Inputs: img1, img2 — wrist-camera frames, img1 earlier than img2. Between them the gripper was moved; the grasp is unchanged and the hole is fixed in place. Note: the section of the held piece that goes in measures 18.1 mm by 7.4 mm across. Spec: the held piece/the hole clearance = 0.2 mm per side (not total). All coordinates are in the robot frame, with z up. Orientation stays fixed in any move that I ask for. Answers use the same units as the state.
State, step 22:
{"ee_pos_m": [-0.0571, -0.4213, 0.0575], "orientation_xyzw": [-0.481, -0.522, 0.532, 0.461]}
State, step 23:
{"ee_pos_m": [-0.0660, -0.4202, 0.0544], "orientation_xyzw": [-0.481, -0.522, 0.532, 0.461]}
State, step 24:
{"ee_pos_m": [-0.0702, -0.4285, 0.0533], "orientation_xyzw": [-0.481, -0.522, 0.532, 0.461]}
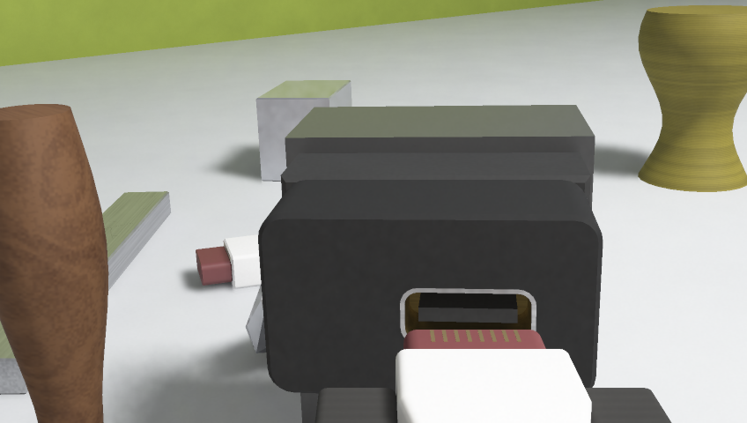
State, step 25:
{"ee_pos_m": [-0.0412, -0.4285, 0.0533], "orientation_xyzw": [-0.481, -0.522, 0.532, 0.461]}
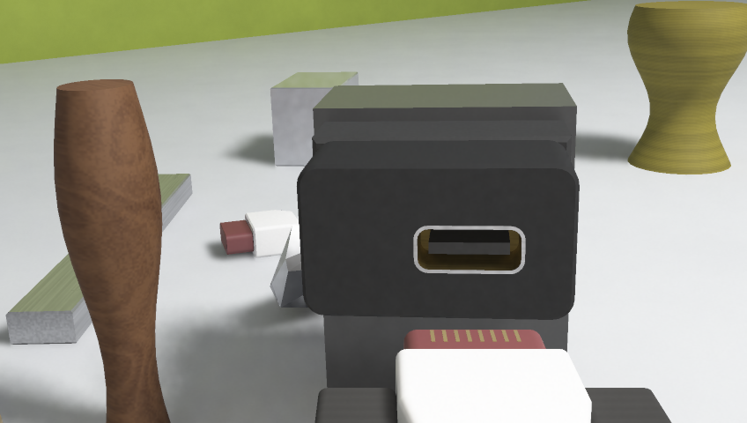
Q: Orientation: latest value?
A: [-0.481, -0.522, 0.532, 0.461]

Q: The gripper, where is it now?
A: [-0.0412, -0.4285, 0.0533]

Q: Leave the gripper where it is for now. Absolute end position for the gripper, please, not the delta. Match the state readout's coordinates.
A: [-0.0412, -0.4285, 0.0533]
